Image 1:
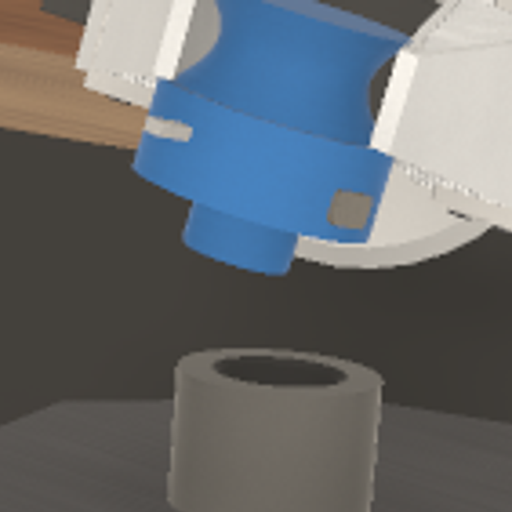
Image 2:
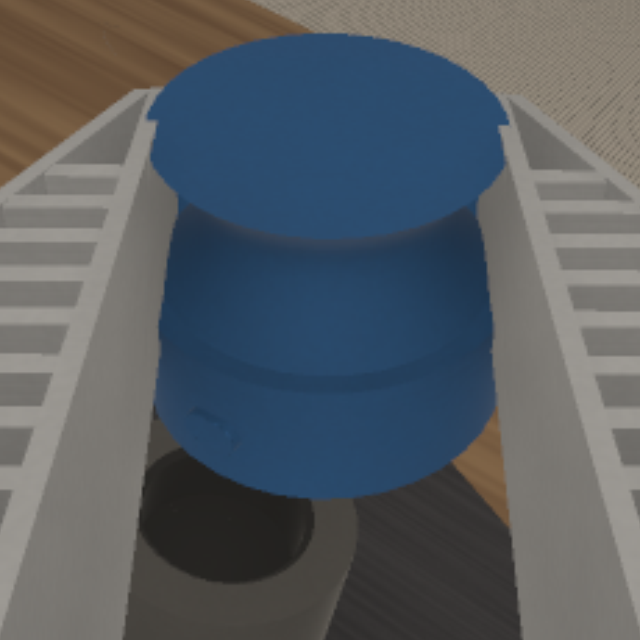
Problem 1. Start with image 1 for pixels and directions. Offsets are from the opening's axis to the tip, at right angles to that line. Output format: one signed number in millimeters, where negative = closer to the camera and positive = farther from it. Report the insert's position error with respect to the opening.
0.7
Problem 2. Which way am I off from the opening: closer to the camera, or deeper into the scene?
Deeper into the scene.
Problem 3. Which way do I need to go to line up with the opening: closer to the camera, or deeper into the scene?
Closer to the camera.
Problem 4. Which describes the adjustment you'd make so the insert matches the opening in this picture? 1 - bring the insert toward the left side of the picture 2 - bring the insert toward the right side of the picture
2
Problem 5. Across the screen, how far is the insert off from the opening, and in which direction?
7.9 mm to the left
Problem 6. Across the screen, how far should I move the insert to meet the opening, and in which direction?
7.9 mm to the right
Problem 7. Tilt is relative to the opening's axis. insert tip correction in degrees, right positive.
13
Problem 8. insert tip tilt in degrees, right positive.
-13
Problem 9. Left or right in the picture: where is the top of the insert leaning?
Right
